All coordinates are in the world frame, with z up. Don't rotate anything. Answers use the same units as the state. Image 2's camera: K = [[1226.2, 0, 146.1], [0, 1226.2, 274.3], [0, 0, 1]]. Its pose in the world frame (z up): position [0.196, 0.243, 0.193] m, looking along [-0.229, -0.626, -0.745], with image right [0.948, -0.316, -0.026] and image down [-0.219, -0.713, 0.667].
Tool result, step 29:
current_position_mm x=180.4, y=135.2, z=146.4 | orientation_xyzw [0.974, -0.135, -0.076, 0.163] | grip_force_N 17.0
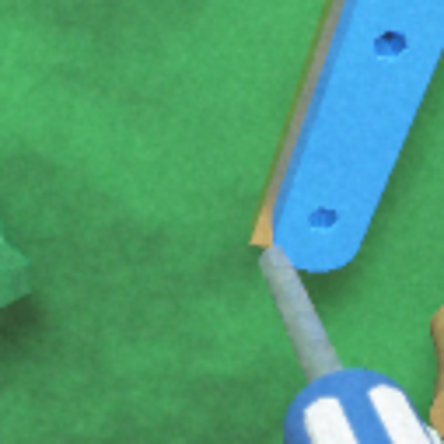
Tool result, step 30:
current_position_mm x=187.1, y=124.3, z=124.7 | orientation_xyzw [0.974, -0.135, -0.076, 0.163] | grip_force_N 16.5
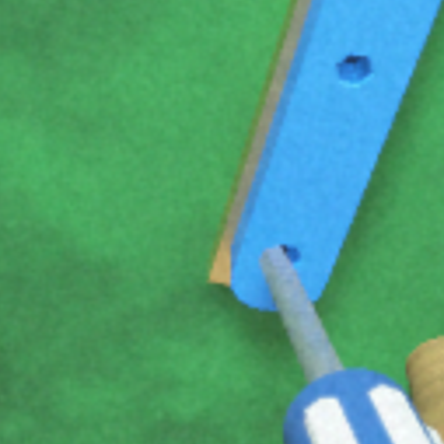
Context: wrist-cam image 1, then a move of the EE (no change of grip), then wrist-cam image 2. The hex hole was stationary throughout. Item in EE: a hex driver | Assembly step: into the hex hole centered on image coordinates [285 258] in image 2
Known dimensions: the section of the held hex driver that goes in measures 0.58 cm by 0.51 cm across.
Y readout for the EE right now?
124.3 mm

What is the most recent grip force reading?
16.5 N

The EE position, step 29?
x=180.4, y=135.2, z=146.4

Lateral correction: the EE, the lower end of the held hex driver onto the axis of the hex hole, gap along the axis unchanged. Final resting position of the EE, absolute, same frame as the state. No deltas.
x=189.0, y=121.7, z=124.7
